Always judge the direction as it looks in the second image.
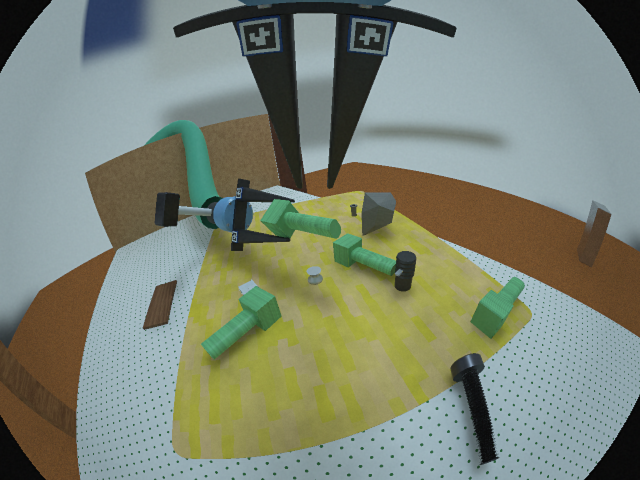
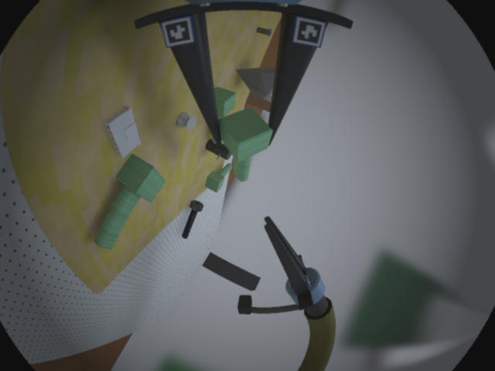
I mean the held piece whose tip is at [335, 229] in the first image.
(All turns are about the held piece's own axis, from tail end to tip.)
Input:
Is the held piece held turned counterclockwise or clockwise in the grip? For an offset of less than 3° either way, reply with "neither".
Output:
Counterclockwise
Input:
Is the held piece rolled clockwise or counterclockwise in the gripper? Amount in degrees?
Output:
Counterclockwise, 31.4°
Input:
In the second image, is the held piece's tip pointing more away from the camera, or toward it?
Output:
Away
